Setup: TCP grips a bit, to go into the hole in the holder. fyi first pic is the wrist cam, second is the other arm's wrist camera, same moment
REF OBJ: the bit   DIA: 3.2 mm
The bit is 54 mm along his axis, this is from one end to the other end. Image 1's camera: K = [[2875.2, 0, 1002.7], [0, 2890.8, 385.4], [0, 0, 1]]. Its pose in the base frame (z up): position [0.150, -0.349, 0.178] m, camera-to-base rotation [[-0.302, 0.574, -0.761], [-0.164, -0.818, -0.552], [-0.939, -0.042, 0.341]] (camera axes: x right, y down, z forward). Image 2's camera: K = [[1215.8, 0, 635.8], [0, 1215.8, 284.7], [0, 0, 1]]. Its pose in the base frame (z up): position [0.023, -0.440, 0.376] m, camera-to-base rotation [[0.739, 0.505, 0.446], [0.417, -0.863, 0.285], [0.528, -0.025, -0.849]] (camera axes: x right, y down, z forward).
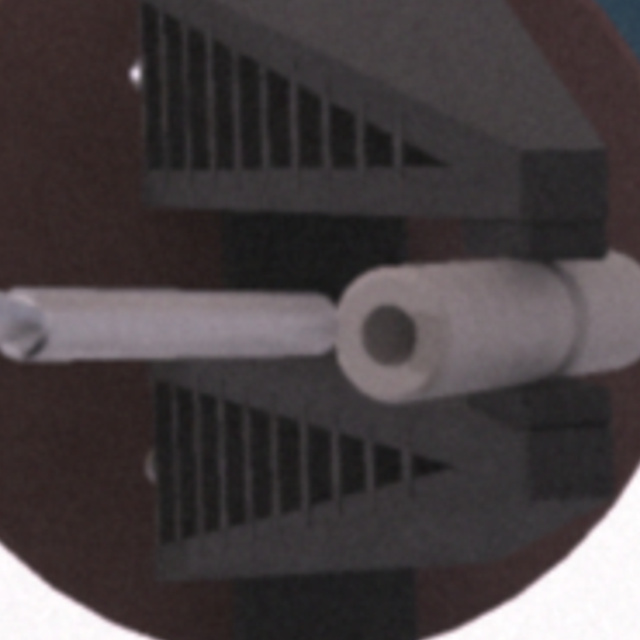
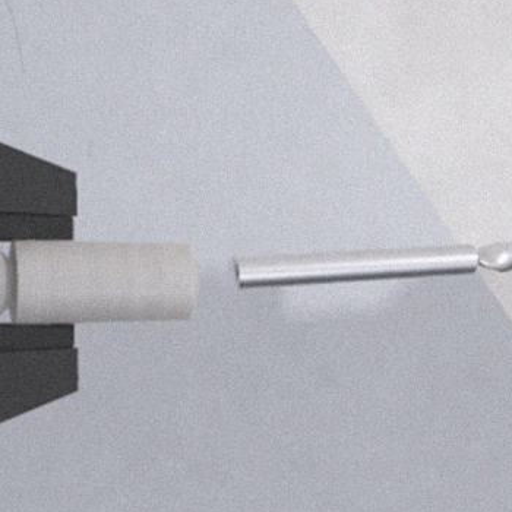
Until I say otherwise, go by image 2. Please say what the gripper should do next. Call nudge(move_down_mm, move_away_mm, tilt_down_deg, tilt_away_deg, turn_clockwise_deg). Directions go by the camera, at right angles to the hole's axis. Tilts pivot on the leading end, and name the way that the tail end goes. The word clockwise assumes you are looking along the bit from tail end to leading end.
nudge(0.7, 2.5, 3, 0, 0)
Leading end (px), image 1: (316, 324)
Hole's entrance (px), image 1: (389, 335)
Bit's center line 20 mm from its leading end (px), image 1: (77, 324)
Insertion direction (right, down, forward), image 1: [0.32, -0.08, 0.95]
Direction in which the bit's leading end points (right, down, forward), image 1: [0.32, -0.02, 0.95]
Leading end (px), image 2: (231, 272)
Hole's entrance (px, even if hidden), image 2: (190, 281)
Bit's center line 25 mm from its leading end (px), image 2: (480, 258)
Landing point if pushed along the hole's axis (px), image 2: (196, 272)
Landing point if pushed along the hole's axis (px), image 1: (347, 321)
